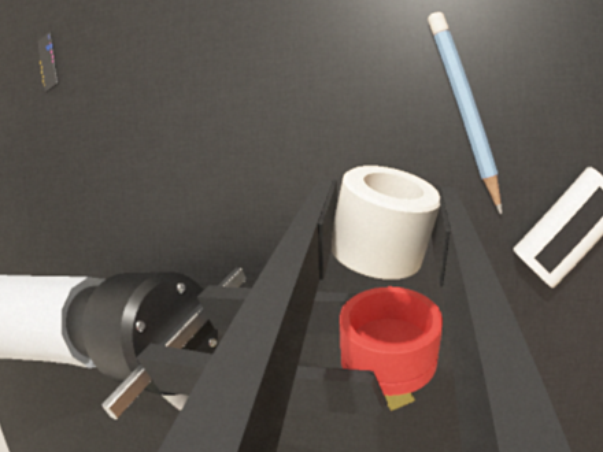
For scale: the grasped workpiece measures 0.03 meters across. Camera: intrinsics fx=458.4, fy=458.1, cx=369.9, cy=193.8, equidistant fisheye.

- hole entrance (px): (391, 316)
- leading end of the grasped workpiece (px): (376, 251)
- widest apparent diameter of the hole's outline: 84 px
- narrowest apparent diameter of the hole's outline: 54 px
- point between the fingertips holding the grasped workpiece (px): (385, 207)
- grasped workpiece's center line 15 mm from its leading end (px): (387, 209)
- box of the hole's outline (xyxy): [349, 291, 433, 345]
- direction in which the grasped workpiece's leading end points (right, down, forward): [-0.22, 0.89, 0.39]
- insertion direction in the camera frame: [-0.01, 0.91, 0.42]
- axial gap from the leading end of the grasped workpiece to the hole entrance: 30 mm
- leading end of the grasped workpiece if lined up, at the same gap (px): (394, 245)
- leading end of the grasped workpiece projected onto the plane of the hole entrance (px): (374, 323)

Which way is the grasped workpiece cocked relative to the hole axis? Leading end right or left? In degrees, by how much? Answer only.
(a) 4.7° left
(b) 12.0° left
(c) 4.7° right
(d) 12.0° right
b

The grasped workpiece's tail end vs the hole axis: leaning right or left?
right

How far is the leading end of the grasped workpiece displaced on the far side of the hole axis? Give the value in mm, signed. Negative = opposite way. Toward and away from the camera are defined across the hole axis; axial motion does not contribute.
-4

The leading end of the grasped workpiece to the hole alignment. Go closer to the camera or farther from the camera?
farther
